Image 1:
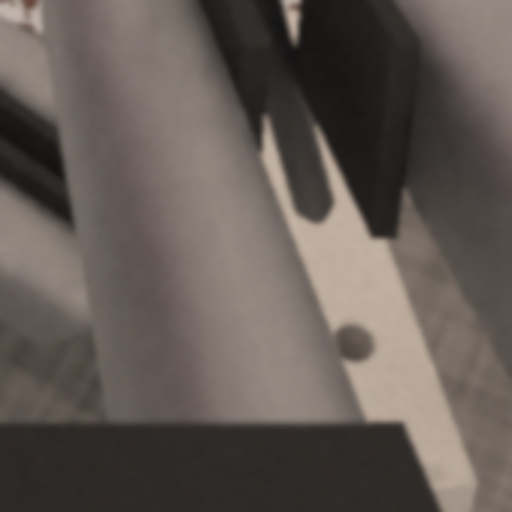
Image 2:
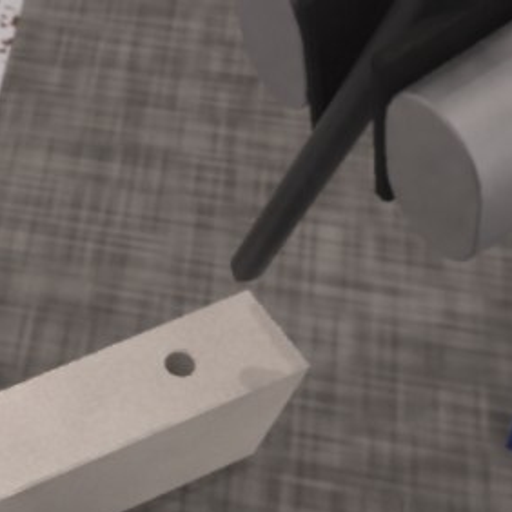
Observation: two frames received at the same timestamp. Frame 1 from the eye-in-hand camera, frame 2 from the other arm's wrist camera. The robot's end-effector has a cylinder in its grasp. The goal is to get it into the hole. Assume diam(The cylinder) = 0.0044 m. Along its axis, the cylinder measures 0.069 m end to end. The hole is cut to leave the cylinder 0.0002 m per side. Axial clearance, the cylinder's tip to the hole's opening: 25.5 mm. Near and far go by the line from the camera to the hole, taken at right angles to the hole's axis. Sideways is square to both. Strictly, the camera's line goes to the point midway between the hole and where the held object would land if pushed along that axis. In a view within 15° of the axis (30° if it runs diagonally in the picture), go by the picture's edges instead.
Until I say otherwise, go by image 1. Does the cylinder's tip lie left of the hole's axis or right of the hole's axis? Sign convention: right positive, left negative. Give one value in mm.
-4.8
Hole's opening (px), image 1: (353, 341)
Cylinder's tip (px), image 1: (317, 216)
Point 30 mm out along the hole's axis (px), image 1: (366, 196)
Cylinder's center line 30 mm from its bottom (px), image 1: (267, 35)
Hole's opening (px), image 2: (180, 362)
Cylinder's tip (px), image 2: (240, 276)
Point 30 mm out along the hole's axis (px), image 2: (241, 223)
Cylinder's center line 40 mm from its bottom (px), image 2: (400, 37)
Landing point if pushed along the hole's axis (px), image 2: (188, 387)
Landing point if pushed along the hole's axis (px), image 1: (310, 336)
